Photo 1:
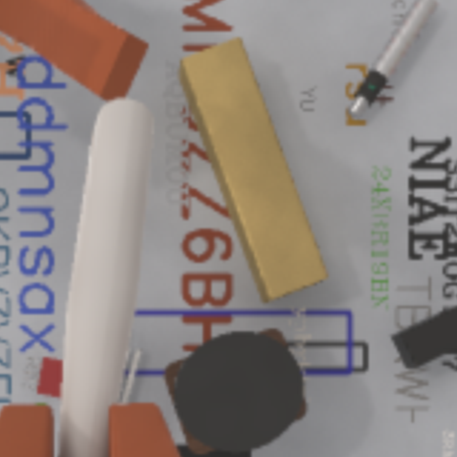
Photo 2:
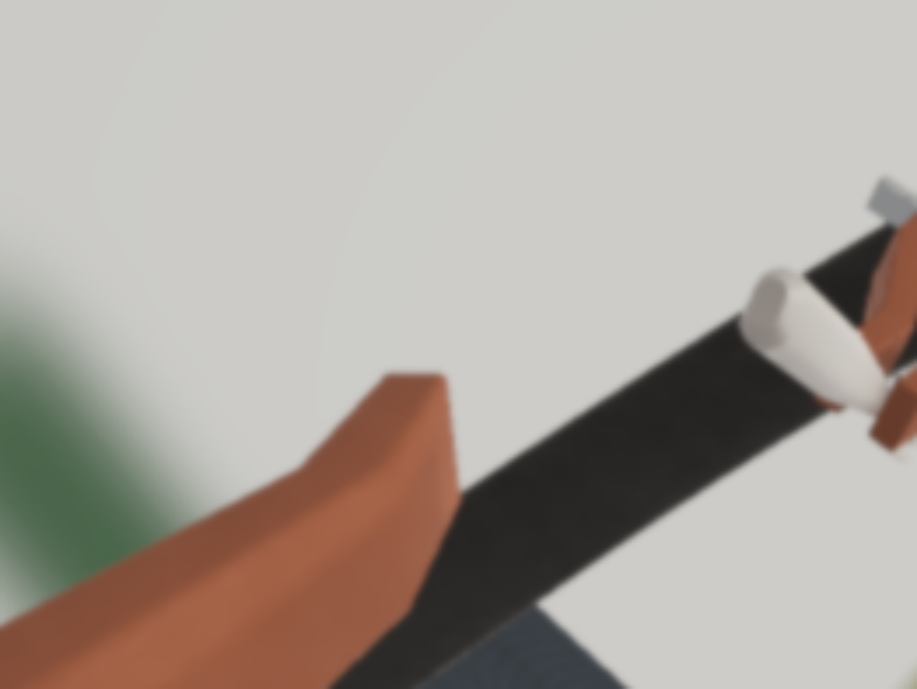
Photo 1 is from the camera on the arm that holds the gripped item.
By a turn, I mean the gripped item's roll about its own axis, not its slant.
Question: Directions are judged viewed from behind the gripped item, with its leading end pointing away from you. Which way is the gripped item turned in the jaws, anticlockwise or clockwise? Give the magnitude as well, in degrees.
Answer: 13° clockwise
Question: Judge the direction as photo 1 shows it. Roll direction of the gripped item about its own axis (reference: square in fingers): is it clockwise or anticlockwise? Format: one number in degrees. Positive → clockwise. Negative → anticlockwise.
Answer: 13
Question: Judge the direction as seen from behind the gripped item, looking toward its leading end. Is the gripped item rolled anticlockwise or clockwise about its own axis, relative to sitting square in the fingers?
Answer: Clockwise
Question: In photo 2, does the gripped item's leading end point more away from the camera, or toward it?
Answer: Toward
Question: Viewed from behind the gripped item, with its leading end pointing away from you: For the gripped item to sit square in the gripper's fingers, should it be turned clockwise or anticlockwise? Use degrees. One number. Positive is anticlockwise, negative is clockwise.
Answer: 13
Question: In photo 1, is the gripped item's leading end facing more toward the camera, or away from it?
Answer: Away
